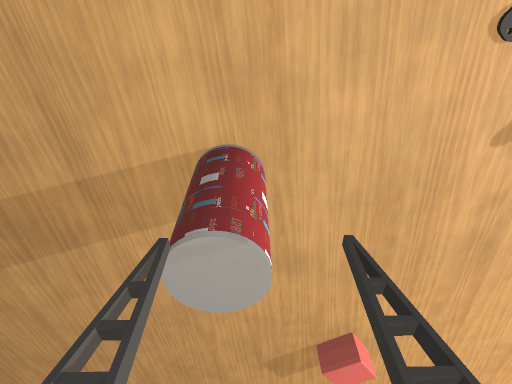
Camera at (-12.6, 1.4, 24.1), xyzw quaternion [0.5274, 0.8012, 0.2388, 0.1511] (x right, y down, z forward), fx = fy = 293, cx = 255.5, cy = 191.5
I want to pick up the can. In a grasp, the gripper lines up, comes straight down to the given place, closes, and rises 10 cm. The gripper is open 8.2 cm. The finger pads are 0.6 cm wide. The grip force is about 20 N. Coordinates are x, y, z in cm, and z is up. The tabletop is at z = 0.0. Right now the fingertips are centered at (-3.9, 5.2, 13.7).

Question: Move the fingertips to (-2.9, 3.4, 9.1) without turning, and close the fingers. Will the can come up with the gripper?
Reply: No
